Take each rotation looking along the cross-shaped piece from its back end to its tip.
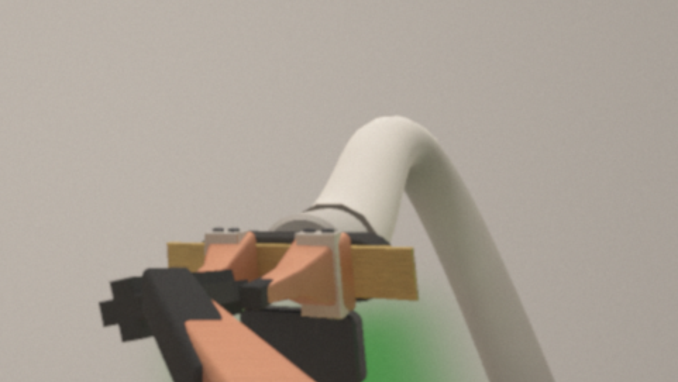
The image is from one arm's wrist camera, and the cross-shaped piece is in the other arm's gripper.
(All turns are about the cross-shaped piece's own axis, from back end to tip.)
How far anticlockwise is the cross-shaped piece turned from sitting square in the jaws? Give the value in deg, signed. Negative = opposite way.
-14
